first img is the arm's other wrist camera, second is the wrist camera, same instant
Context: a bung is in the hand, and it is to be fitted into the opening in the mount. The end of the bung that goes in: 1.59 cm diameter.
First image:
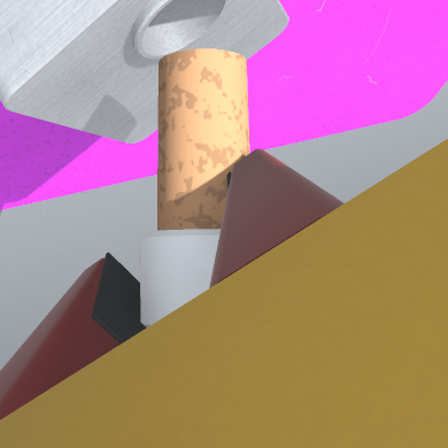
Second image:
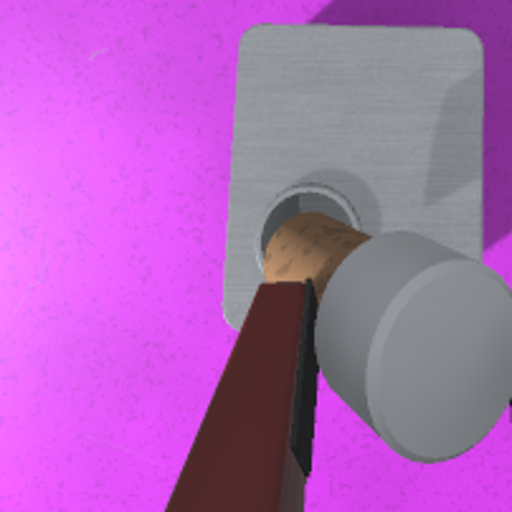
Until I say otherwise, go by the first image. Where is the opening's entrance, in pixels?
(184, 22)
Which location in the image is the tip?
(202, 63)
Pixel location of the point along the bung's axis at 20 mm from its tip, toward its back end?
(204, 182)
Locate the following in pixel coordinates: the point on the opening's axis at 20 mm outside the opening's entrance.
(245, 118)
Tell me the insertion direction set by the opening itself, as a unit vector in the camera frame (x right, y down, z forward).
[-0.51, -0.85, 0.10]
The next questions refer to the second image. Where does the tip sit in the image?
(306, 258)
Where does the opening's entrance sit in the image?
(307, 241)
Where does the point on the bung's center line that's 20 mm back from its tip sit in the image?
(360, 296)
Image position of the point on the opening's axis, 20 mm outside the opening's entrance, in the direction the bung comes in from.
(289, 270)
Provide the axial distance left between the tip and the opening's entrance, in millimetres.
8.2
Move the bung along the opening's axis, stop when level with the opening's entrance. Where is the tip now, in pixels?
(313, 246)
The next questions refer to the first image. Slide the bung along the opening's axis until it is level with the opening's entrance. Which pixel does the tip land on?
(177, 24)
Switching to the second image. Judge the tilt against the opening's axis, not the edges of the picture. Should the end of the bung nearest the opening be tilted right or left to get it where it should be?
right
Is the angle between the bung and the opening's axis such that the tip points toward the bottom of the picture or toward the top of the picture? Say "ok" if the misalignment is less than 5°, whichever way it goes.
ok
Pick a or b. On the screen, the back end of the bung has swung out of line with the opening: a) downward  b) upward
a
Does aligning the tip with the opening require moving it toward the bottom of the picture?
no
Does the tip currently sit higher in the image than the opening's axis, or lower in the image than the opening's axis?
lower
